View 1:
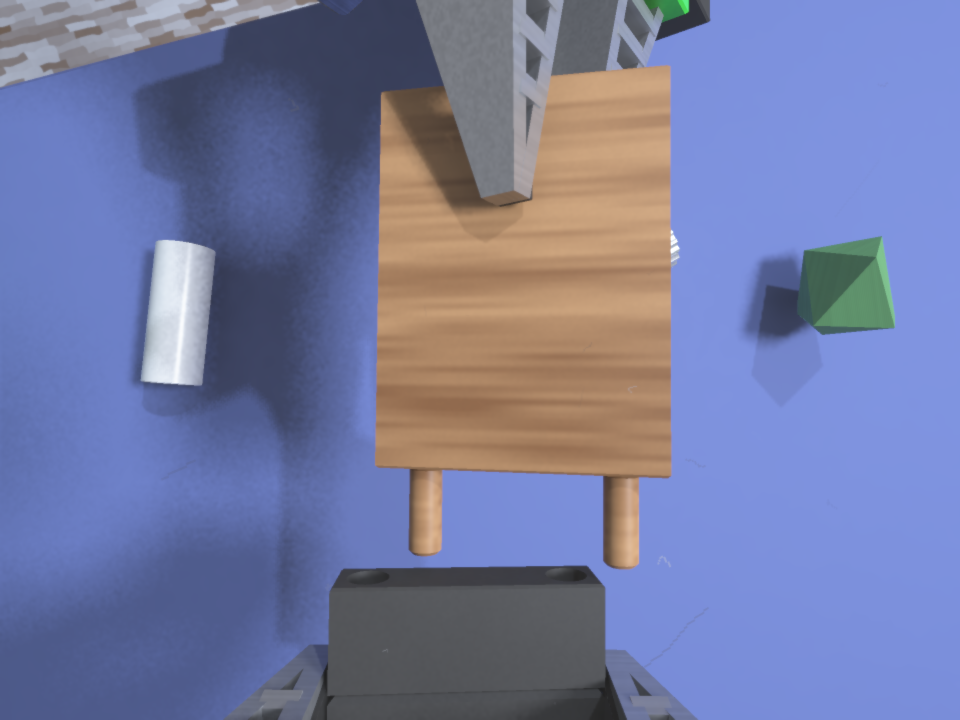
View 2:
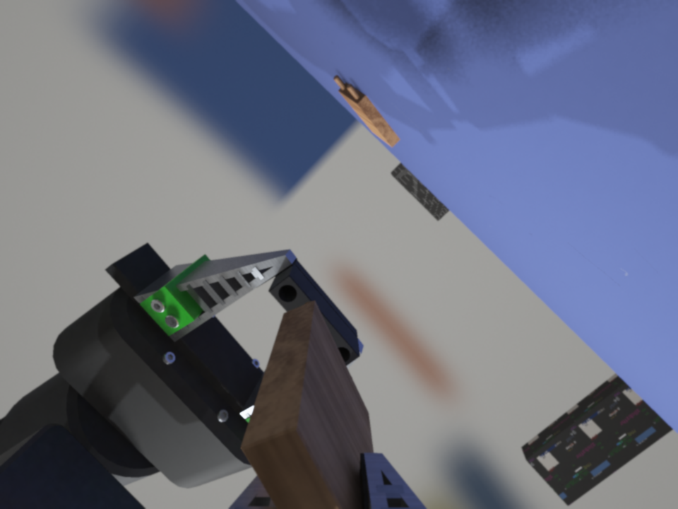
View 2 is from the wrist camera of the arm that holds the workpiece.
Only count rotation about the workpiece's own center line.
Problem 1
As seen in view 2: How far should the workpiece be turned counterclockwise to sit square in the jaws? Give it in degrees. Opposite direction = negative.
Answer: -25
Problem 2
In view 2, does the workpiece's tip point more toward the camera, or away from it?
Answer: away
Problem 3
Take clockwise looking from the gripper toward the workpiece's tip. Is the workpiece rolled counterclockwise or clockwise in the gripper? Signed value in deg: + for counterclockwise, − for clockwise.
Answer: +25
